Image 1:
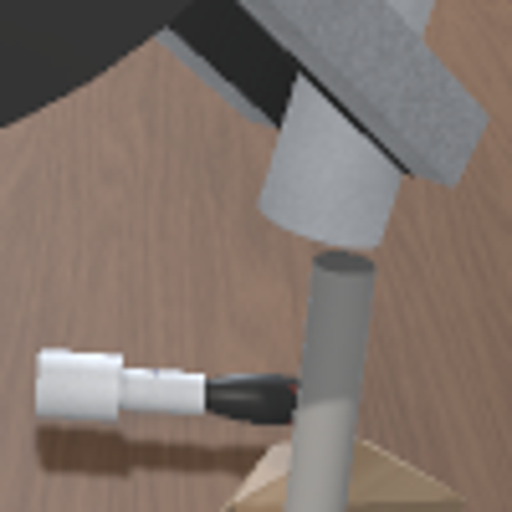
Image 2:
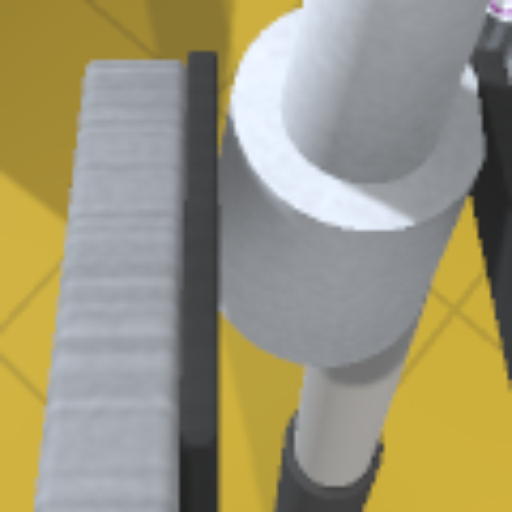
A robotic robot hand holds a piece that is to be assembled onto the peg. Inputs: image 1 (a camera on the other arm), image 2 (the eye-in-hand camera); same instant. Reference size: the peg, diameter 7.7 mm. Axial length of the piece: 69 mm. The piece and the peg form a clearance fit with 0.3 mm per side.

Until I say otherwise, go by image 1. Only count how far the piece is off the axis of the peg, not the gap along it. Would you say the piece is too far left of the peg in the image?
Yes
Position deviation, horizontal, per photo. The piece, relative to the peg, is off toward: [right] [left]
Left
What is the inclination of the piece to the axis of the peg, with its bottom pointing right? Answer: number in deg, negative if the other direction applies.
-11
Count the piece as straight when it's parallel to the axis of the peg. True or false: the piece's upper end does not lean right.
false
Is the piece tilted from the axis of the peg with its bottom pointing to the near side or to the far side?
near side
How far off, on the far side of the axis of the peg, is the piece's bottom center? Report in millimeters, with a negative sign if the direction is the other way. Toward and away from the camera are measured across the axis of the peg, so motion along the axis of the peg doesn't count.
3
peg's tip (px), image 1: (344, 262)
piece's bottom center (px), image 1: (318, 224)
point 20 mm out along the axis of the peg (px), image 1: (363, 103)
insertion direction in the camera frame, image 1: [-0.09, 0.94, 0.33]
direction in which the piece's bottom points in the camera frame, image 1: [-0.28, 0.92, 0.27]
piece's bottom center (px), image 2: (315, 255)
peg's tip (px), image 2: (377, 268)
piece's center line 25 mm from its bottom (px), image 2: (377, 56)
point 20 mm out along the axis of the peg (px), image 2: (401, 173)
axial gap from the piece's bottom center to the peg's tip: 4 mm
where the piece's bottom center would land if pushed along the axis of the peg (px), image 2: (313, 269)
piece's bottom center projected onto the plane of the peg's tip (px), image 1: (315, 252)
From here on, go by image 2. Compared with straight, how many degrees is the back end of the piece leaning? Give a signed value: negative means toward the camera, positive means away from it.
+11°
